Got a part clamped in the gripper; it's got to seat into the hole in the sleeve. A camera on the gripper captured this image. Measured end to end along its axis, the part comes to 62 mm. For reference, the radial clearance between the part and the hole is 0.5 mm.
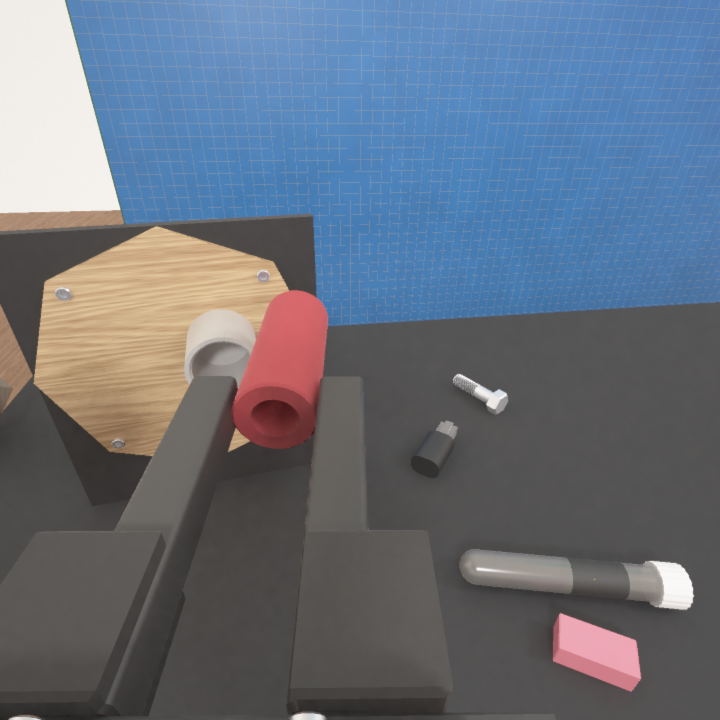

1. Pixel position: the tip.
(297, 319)
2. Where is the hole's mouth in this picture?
(223, 369)
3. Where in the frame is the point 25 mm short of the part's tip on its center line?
(289, 351)
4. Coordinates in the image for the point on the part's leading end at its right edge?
(327, 317)
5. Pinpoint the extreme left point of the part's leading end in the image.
(266, 320)
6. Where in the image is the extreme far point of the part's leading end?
(300, 345)
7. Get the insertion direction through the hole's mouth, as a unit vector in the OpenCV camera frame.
[-0.28, -0.51, 0.82]
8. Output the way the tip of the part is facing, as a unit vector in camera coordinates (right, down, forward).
[-0.02, -0.55, 0.84]
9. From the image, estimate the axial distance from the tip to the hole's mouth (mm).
10.9
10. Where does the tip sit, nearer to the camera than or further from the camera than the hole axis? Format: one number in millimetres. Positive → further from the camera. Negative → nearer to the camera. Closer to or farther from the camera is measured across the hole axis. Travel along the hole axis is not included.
-24.4
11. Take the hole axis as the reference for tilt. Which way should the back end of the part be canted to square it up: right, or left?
It should be canted right.
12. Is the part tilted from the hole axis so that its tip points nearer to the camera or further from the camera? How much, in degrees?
1 degree nearer
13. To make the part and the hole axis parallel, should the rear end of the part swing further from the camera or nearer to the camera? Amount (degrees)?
1 degree nearer
